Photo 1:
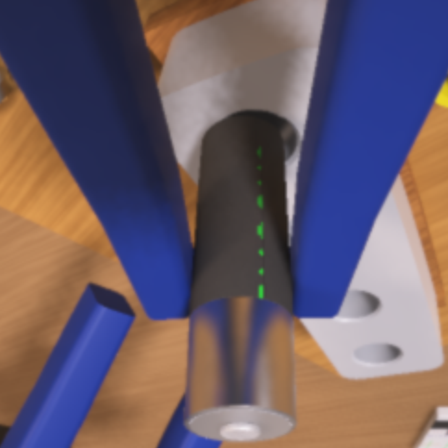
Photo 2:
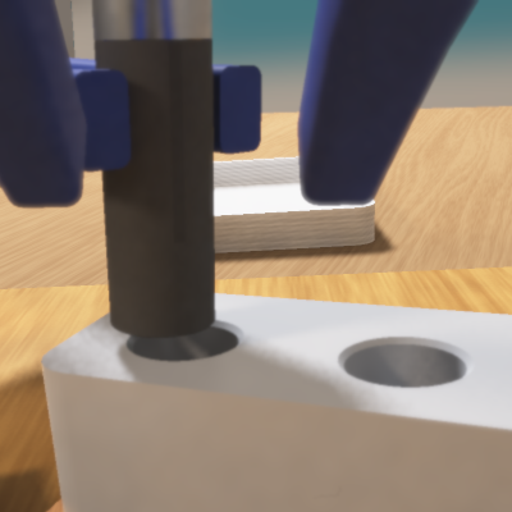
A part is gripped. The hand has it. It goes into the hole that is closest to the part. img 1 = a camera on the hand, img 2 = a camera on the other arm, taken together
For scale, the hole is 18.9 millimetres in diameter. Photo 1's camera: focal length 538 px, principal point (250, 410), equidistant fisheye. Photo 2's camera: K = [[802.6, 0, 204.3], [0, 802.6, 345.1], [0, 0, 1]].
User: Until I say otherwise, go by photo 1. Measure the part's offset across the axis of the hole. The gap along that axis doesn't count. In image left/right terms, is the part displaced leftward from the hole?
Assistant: Yes

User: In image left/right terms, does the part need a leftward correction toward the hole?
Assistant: No

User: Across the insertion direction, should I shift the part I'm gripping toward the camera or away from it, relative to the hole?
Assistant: I should shift it away from the camera.

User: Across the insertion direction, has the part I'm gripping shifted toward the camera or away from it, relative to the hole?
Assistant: It has shifted toward the camera.

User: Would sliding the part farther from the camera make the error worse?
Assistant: No

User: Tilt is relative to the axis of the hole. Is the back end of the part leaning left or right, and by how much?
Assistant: Right, 3°
